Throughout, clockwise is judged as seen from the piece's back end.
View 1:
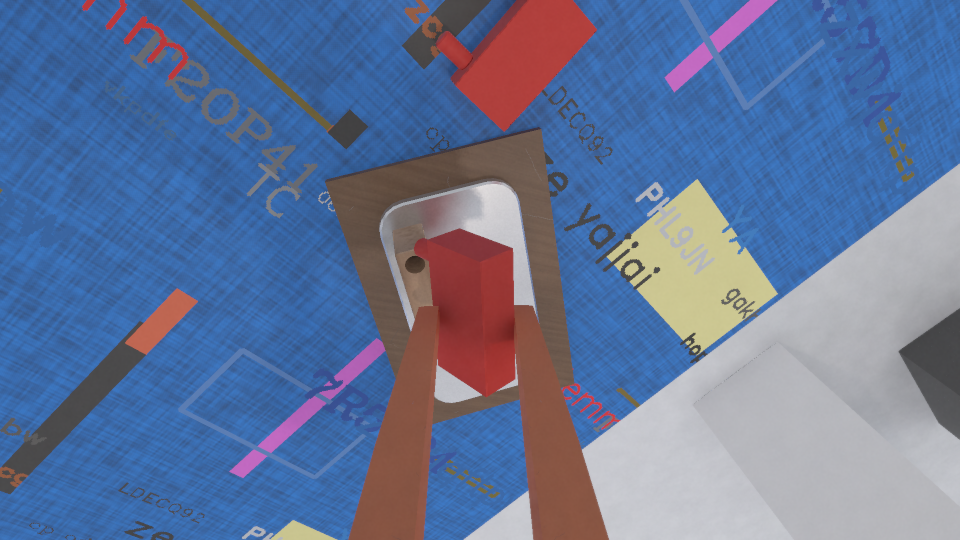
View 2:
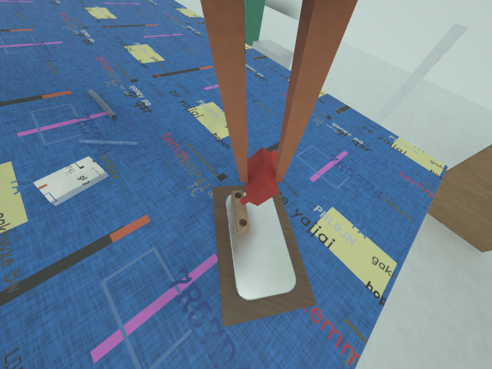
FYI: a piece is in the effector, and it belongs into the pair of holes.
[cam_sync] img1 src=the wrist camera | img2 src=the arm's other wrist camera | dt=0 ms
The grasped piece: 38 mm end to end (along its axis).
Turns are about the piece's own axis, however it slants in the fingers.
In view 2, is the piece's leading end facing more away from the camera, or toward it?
Away
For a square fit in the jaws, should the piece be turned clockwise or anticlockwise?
Clockwise
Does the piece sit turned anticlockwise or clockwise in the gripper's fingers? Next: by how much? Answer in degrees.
2.8 degrees anticlockwise
